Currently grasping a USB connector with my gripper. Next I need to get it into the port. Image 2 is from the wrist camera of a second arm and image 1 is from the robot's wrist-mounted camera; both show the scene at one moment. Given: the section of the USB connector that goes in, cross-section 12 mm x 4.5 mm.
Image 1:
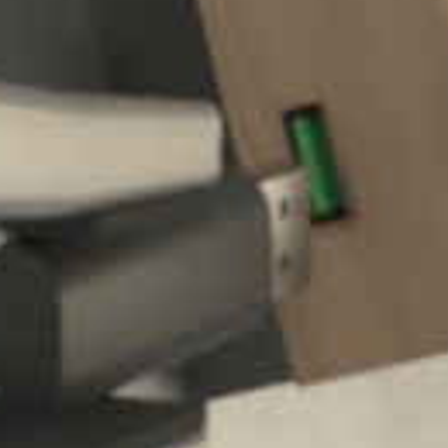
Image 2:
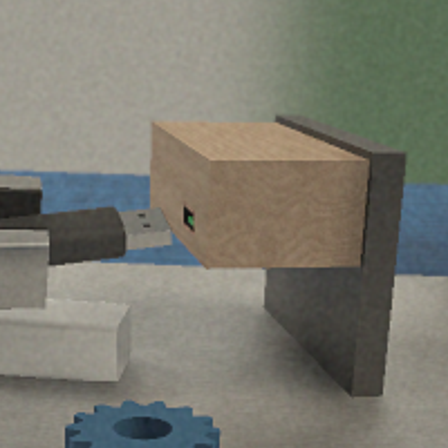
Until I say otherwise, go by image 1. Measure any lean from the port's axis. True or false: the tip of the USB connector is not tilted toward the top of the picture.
False
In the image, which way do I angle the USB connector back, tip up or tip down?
Tip down
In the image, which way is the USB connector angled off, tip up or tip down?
Tip up
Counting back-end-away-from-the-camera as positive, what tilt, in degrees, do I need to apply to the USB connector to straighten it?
-5.4 degrees
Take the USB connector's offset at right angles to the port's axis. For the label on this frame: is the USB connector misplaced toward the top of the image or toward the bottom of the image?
Bottom
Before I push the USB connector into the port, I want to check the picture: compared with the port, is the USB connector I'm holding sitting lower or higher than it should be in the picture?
lower
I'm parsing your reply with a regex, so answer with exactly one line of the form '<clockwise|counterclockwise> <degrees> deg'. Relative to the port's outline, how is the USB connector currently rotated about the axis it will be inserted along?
clockwise 17.5 deg
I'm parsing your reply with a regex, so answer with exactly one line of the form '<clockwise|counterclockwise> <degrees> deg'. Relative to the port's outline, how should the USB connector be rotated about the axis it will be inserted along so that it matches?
counterclockwise 17.5 deg
